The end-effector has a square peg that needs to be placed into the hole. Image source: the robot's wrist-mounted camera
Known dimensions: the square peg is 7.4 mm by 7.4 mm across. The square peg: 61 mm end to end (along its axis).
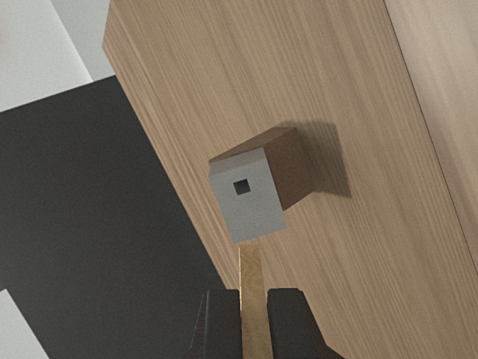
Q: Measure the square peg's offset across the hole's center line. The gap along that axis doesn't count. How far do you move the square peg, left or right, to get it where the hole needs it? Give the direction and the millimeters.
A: 1 mm left

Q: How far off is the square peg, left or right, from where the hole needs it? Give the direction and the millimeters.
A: 1 mm right

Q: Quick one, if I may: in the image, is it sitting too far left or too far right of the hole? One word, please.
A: right

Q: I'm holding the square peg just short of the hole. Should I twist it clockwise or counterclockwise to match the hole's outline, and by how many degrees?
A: Counterclockwise, 18 degrees.
